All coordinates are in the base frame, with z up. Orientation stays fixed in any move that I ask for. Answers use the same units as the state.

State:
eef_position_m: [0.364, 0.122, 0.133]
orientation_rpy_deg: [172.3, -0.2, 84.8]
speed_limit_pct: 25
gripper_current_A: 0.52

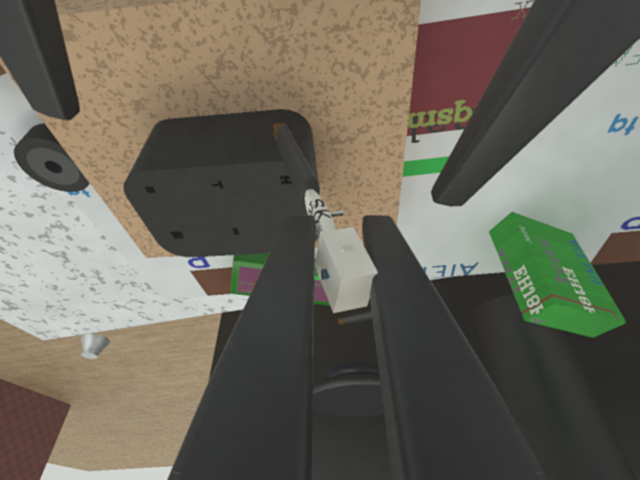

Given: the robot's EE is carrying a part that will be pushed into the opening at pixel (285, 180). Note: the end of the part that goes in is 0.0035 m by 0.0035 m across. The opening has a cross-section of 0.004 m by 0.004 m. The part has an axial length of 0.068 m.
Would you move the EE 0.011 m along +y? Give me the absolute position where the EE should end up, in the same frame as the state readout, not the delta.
[0.364, 0.133, 0.133]
